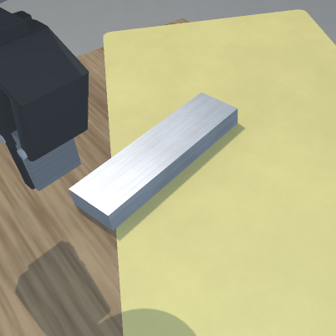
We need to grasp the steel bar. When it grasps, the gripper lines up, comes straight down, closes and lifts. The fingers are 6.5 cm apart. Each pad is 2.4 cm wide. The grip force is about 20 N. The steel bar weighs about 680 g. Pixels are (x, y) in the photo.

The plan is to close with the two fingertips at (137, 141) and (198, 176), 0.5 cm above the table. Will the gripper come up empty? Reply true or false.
false
